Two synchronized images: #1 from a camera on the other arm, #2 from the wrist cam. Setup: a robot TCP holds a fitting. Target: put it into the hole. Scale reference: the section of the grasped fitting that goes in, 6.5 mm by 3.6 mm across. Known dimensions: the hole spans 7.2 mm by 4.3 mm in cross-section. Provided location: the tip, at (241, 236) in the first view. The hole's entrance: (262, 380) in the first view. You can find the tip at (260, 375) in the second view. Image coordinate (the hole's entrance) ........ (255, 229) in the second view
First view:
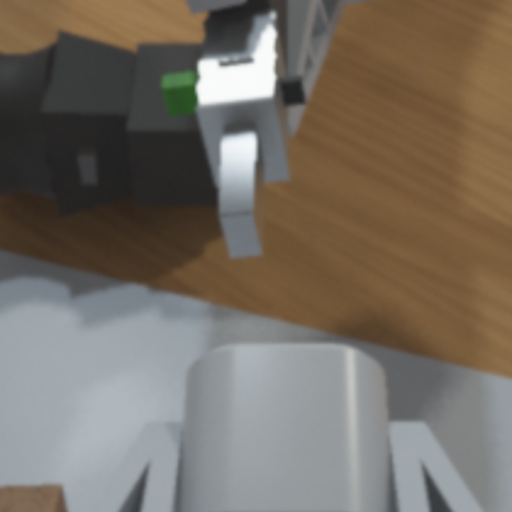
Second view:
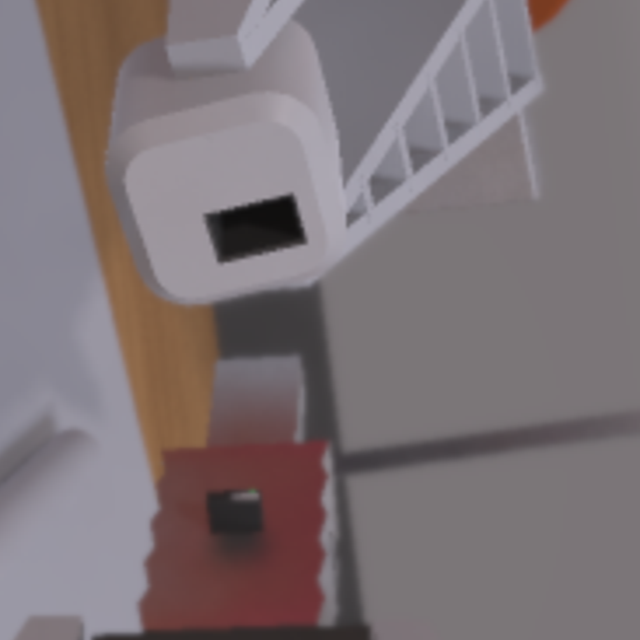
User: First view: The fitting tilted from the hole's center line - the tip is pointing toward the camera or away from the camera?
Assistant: Toward

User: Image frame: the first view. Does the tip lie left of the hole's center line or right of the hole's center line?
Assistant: Left

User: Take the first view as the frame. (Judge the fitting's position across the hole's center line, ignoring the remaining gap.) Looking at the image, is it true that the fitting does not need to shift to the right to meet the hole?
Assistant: No

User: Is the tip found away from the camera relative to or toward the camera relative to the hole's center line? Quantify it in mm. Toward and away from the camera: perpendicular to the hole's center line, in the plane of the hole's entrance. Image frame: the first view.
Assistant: Away, 0.4 mm

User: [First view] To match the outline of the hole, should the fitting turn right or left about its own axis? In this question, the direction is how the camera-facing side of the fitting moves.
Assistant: Right

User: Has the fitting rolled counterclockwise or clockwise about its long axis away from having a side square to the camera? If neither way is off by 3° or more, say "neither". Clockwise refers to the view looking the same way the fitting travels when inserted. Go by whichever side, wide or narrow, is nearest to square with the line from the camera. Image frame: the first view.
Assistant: Clockwise
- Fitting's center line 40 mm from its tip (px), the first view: (248, 14)
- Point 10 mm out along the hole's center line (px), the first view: (264, 298)
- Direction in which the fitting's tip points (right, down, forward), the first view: [0.00, 0.76, -0.65]
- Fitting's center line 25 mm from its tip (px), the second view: (242, 592)
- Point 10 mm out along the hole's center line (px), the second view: (256, 290)
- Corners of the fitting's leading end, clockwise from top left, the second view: (216, 359), (300, 354), (304, 392), (221, 397)
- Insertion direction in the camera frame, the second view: [0.03, -0.61, 0.80]
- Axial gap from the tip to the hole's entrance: 18.7 mm
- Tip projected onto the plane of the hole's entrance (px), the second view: (259, 254)
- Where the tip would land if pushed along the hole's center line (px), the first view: (237, 382)

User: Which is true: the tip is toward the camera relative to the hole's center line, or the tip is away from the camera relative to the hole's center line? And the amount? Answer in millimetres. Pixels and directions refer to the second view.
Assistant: Away, 2.5 mm

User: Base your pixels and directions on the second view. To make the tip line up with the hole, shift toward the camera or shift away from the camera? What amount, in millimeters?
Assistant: Toward, 2.5 mm
